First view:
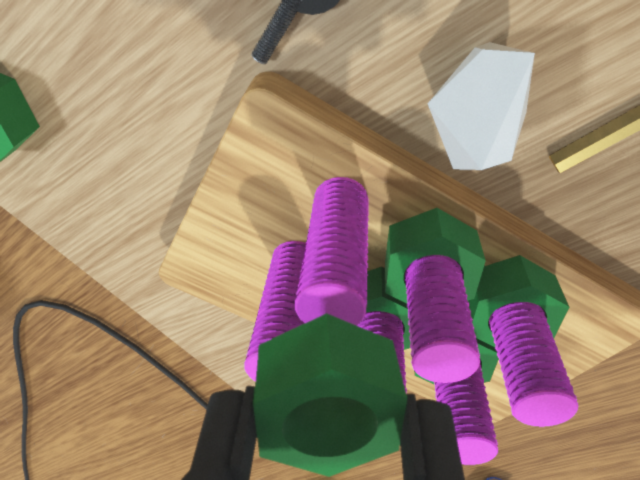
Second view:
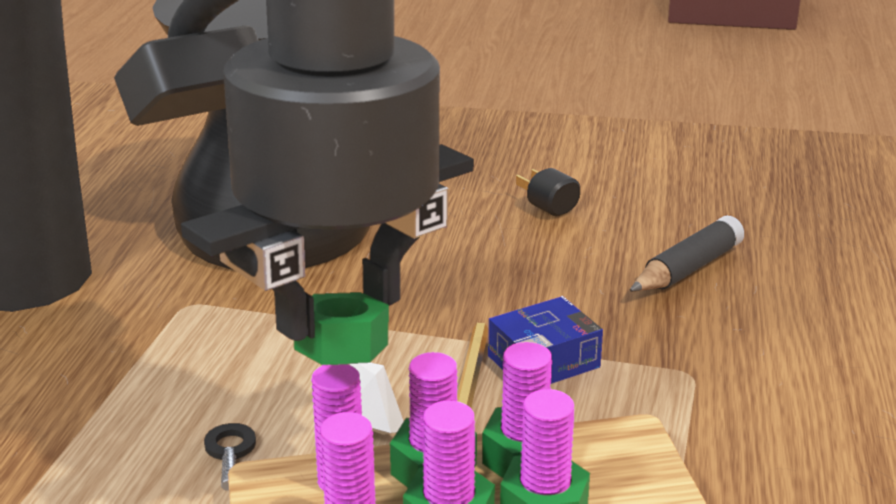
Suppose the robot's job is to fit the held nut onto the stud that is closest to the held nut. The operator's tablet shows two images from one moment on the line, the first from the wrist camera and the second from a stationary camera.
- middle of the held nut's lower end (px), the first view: (325, 368)
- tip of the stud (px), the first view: (330, 310)
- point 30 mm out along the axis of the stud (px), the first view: (319, 412)
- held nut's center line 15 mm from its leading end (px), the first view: (329, 420)
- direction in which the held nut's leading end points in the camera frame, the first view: [-0.05, -0.53, 0.84]
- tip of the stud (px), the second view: (335, 375)
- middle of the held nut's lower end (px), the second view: (341, 348)
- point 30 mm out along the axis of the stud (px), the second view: (332, 311)
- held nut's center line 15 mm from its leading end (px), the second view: (341, 312)
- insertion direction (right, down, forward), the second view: [0.00, 0.87, 0.49]
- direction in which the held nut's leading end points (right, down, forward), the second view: [-0.03, 0.95, 0.32]
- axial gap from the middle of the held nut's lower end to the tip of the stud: 1.53 cm
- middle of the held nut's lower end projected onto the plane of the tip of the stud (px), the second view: (343, 380)
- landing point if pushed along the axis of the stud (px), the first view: (330, 321)
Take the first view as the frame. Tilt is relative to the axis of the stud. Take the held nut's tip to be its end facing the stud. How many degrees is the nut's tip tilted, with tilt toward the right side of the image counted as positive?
-7.8°
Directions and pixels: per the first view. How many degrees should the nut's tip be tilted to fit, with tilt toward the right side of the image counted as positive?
7.8°
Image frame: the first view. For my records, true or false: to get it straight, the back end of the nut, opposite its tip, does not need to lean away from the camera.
False
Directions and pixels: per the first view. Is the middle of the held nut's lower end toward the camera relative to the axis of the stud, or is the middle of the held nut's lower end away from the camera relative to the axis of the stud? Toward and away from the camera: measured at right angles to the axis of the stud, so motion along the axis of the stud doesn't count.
away
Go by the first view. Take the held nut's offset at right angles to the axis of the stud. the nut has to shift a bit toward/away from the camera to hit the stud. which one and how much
toward, 4.6 mm
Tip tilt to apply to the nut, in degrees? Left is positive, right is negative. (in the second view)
-2.8°
